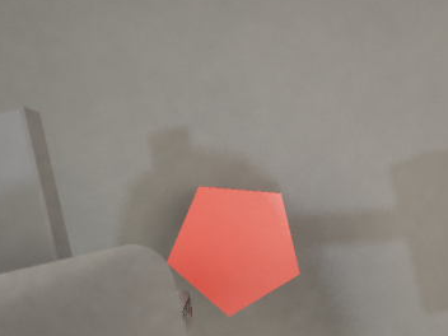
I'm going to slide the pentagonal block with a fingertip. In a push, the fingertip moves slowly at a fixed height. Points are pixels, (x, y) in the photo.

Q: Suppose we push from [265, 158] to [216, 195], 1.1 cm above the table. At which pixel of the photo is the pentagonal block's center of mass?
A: [236, 239]

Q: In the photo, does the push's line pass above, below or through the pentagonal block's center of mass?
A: Above it

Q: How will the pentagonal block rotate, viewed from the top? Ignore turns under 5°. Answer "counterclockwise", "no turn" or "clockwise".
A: counterclockwise
